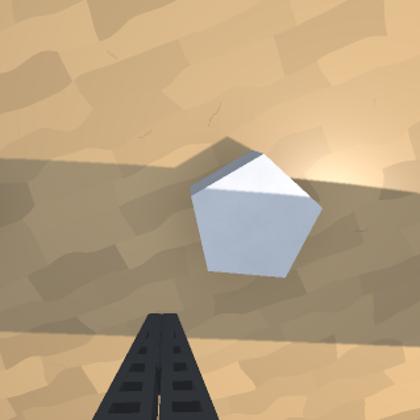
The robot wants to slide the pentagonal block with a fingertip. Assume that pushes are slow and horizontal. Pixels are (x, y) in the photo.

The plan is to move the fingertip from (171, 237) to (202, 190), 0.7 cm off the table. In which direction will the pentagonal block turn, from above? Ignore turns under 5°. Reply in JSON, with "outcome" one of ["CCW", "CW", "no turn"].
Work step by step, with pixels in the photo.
In the photo, it goes mostly up.
The center of mass is at (248, 215).
The push's line passes left of the center of mass.
Pushing up, left of the center of mass, turns it clockwise.
Answer: {"outcome": "CW"}
